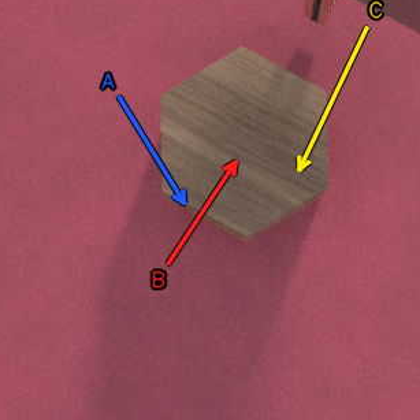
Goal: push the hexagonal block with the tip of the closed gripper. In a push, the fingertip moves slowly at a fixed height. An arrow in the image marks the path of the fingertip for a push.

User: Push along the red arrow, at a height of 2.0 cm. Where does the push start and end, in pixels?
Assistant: From (168, 263) to (235, 162)

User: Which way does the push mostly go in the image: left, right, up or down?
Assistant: up

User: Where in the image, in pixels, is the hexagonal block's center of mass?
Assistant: (244, 148)

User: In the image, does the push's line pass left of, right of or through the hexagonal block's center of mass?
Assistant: Through it

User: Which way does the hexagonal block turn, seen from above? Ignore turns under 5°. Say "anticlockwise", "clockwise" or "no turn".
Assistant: no turn
